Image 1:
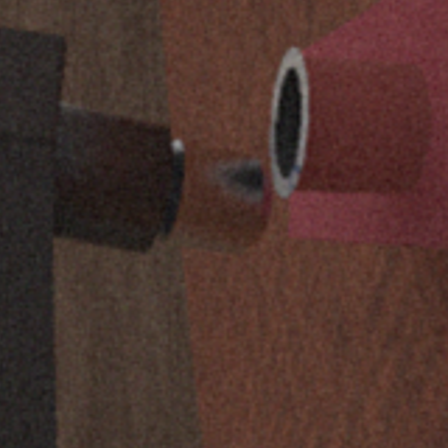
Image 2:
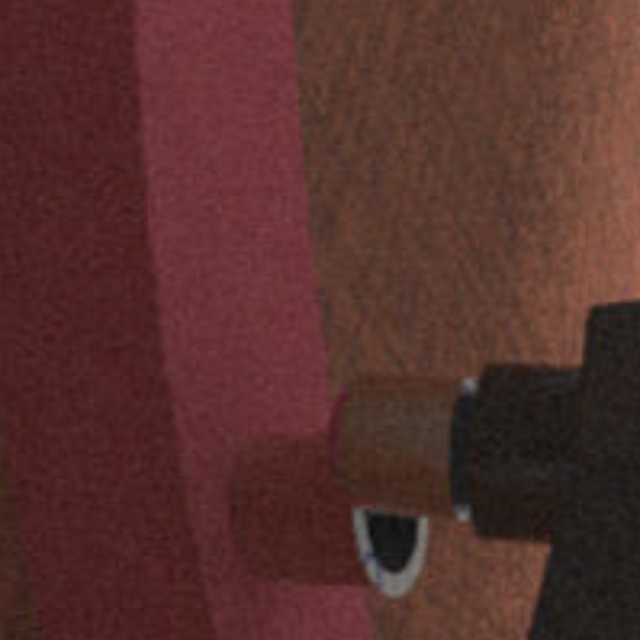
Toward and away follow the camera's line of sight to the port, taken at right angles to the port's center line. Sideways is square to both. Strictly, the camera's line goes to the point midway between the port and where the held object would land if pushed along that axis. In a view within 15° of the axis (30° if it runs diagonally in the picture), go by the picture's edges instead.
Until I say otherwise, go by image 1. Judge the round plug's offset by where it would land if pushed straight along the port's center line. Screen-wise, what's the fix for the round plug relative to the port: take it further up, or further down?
Take it further up on the screen.
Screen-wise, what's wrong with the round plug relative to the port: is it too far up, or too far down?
It's too far down on the screen.
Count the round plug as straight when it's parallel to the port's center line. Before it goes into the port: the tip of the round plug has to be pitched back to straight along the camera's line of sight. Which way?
Toward the lens
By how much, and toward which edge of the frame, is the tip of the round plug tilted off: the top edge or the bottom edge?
6° toward the bottom edge
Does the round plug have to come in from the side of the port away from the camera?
Yes
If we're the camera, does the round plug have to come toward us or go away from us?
toward us
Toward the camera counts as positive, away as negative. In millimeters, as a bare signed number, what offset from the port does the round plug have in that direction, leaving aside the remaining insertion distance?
-9.4
